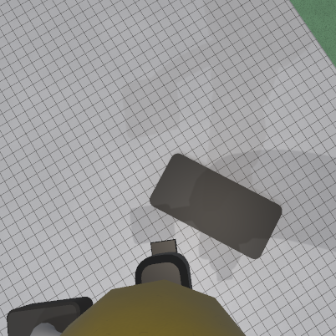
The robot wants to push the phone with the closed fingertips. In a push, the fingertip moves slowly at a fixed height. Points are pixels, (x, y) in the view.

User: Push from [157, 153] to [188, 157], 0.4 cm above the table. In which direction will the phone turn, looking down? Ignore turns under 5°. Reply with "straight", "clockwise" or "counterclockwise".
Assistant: clockwise
